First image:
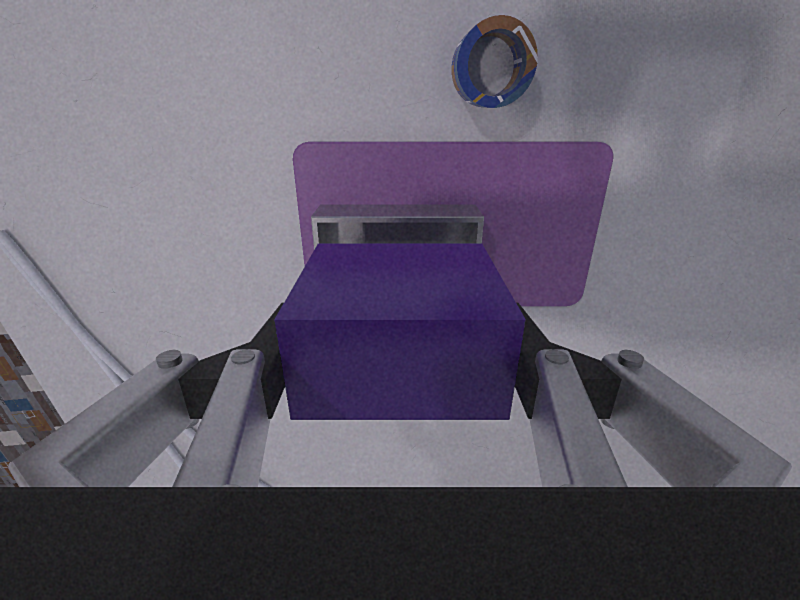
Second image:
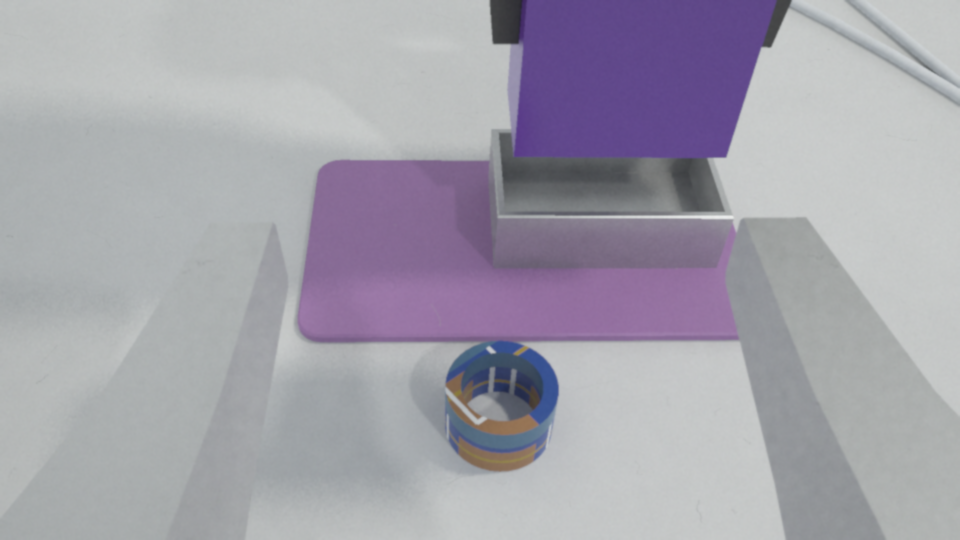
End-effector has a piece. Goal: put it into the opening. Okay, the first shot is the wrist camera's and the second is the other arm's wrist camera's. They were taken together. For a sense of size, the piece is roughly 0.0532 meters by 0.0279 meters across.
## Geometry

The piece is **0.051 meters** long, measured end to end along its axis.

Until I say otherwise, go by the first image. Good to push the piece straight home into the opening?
Yes. It's lined up and straight, so slide it straight in.
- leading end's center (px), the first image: (400, 282)
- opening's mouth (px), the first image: (397, 264)
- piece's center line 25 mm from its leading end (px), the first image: (400, 318)
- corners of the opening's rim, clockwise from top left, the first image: (316, 222), (478, 222), (471, 303), (324, 303)
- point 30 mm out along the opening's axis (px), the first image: (397, 300)
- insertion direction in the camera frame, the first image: [0.00, -0.44, 0.90]
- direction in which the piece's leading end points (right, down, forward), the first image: [0.00, -0.44, 0.90]
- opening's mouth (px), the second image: (607, 170)
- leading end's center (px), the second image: (612, 123)
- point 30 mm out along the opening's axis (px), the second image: (625, 77)
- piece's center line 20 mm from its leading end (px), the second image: (625, 56)
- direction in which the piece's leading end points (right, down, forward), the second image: [-0.04, 0.68, 0.73]
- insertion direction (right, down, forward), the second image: [-0.04, 0.68, 0.73]
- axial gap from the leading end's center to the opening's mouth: 16 mm
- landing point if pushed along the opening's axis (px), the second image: (603, 169)
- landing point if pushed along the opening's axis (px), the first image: (400, 265)
